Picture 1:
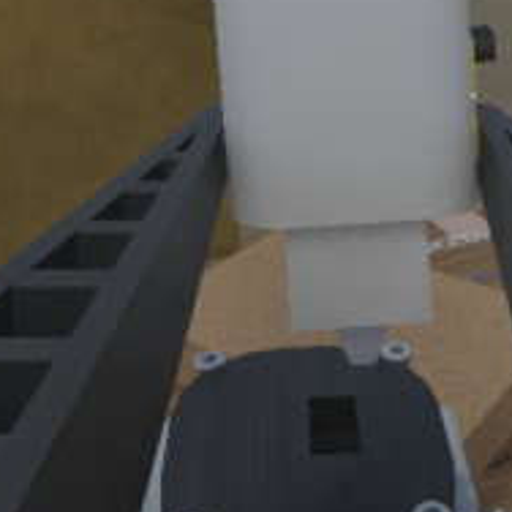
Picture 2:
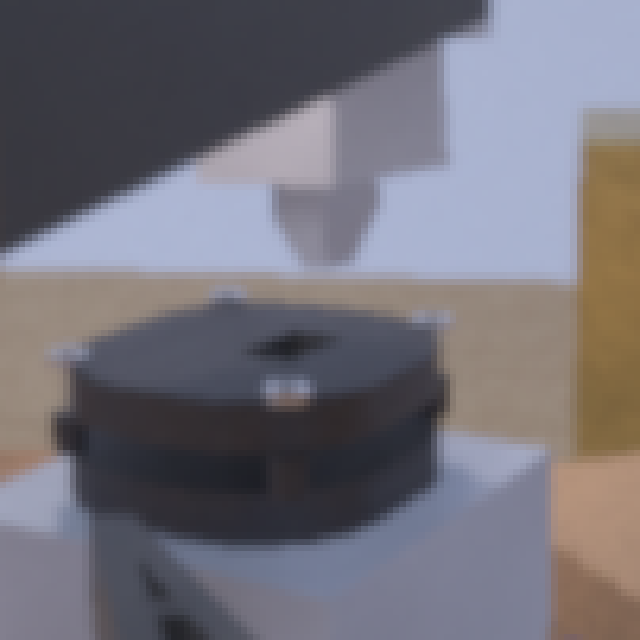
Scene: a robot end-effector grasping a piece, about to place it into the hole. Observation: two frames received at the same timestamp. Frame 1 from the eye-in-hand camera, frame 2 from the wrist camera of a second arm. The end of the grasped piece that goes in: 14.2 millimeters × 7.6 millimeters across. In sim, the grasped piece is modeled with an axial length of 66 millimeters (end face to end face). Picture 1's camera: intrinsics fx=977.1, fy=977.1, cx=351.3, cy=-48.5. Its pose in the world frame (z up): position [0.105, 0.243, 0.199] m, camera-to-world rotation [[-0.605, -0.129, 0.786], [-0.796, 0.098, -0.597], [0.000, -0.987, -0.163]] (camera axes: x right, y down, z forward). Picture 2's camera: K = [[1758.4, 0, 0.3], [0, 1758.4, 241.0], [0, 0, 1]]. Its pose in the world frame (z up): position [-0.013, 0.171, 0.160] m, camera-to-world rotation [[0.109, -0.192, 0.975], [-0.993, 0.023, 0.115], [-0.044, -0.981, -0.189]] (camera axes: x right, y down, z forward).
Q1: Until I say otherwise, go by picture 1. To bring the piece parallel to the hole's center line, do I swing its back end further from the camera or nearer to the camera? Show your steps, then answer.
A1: Bottom at (363, 353)
50 mm back along its center line: (344, 45)
If it were straight, that would be at (363, 48)
The difference has a component of 4.5 px further from the camera
At about 1.7 px/mm, that's 4.5 / 1.7 = 2.6 mm
Its back end leans asin(2.6 / 50) = 3° that way, so its bottom points nearer to the camera
Final answer: Nearer
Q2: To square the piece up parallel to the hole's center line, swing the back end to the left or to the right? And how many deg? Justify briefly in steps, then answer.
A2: Bottom at (363, 353)
50 mm back along its center line: (344, 45)
If it were straight, that would be at (363, 48)
The difference has a component of 19.6 px to the left
At about 6.56 px/mm, that's 19.6 / 6.56 = 3.0 mm
Its back end leans asin(3.0 / 50) = 3° that way, so its bottom points to the right
Final answer: 3° right
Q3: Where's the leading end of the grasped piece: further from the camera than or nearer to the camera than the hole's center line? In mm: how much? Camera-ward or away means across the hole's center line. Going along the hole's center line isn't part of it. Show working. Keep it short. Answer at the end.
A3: Picture 1: bottom at (363, 353), hole at (333, 423)
Picture 2: bottom at (327, 265), hole at (292, 345)
Let g be the gap along the axis, d the offset away from picture 1's camera, and s the offset to the right in picture 1
s ≈ 4.7 mm
In picture 1 it looks 10.1 mm out along the axis: 0.82 g + 0.58 d - 0.01 s = 10.1
In picture 2 it looks 4.8 mm across the axis (right is positive): 0.56 d + 0.83 s = 4.8
Solving: g = 11.2 mm, d = 1.6 mm
Final answer: 1.6 mm further
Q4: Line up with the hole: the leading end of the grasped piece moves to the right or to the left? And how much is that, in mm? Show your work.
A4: Bottom at (363, 353), hole at (333, 423)
Gap along the axis ≈ 11.3 mm
Pushed straight in, it lands at (363, 417)
Its miss has a component of 29.2 px to the right
Scale that way ≈ 6.23 px/mm
Offset = 29.2 / 6.23 = 4.7 mm
Final answer: 4.7 mm left
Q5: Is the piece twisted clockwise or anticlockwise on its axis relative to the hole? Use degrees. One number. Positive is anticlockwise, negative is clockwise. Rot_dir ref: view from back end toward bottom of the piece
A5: -3
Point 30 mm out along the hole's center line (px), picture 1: (333, 247)
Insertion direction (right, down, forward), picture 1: [0.00, 0.99, 0.16]
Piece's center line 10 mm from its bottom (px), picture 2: (325, 189)
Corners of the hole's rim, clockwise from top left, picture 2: (239, 353), (293, 330), (344, 336), (291, 360)
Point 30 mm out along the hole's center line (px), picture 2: (289, 124)
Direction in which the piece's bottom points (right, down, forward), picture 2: [0.05, 0.99, 0.11]
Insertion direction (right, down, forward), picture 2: [0.04, 0.98, 0.19]
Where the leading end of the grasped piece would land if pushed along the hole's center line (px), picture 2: (328, 347)
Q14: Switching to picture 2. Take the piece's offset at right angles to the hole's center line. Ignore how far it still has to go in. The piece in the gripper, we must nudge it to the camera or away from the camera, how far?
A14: Away from the camera, 1.3 mm.
